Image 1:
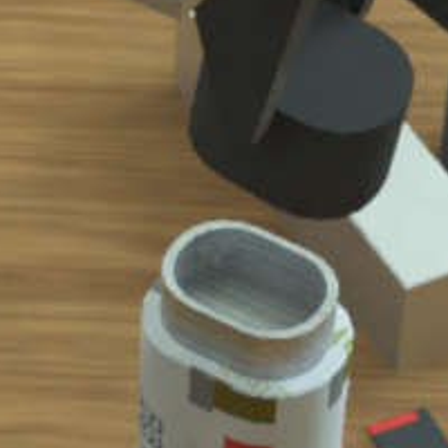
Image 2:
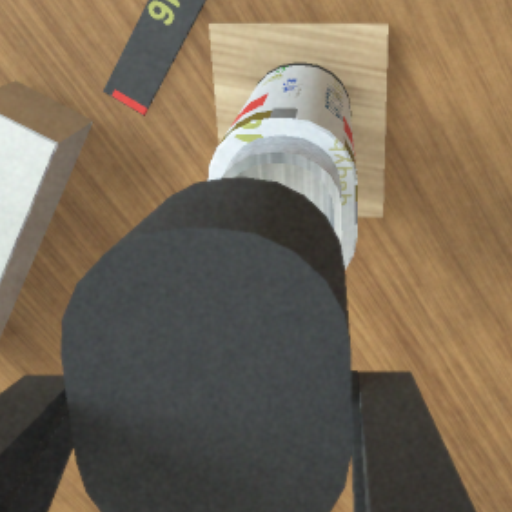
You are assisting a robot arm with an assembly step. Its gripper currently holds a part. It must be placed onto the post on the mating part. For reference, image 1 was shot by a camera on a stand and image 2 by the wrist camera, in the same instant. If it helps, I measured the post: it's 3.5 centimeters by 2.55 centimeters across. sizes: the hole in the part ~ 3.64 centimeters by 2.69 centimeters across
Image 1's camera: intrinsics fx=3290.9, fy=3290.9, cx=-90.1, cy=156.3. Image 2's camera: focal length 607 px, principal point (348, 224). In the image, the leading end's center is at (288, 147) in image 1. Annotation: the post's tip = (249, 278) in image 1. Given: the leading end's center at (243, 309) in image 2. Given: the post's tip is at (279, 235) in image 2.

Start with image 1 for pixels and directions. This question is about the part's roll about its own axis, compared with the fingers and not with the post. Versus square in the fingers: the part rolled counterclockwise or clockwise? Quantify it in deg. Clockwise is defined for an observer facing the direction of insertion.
0.0°

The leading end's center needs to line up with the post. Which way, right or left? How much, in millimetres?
left, 5.5 mm

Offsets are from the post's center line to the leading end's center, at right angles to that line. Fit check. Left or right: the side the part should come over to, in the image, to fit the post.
Left

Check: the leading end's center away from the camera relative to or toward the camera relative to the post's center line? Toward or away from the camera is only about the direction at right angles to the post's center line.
toward

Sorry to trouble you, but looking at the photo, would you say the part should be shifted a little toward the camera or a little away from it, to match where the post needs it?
away

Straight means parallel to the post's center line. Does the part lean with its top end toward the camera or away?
toward

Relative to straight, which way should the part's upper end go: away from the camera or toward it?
Its upper end should go away from the camera.

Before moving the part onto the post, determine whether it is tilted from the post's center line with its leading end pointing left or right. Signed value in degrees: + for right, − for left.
-6.5

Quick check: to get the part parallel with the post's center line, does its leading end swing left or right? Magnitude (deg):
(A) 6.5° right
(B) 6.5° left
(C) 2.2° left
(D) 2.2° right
A
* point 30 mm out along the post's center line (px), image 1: (257, 170)
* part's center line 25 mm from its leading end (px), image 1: (310, 58)
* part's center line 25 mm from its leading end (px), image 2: (210, 407)
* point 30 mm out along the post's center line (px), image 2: (263, 313)
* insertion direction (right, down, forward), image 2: [-0.02, -0.39, 0.92]
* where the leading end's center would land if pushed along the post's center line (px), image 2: (269, 211)
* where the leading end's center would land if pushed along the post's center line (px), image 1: (277, 284)
